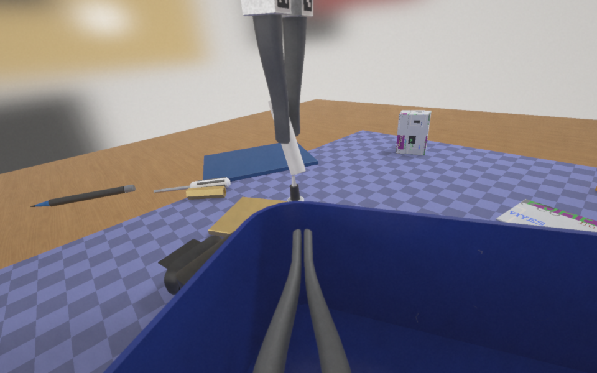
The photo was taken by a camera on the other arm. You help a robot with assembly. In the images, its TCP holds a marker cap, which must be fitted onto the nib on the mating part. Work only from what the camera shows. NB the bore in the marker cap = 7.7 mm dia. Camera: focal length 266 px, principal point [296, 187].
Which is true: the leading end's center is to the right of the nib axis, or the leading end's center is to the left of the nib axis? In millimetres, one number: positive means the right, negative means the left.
+3.7
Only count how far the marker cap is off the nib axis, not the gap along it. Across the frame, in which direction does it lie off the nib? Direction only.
right
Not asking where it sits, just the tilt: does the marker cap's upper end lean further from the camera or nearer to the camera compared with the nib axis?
Further
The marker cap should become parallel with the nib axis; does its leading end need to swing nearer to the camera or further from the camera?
Further
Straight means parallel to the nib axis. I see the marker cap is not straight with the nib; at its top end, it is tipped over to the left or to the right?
It is tipped to the left.
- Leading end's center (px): [298, 172]
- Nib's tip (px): [293, 176]
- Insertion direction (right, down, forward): [0.09, 0.89, 0.44]
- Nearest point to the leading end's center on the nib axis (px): [292, 173]
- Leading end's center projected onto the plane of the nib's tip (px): [298, 175]
